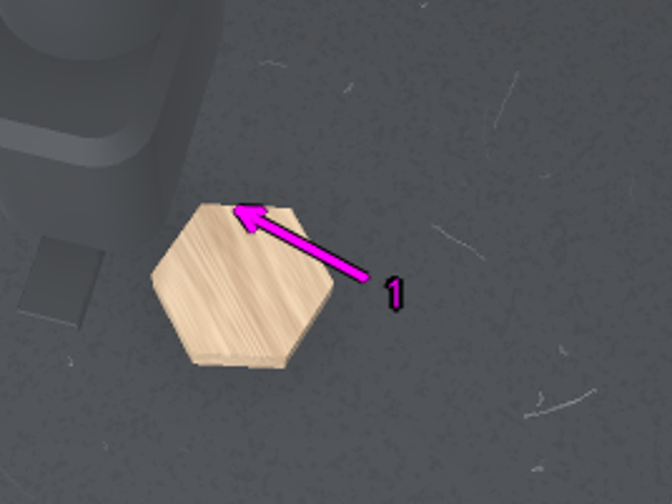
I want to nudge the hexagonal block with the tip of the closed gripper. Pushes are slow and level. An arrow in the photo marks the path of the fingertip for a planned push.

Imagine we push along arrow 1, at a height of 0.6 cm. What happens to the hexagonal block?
It slides, and turns counterclockwise by about 25° (seen from above).
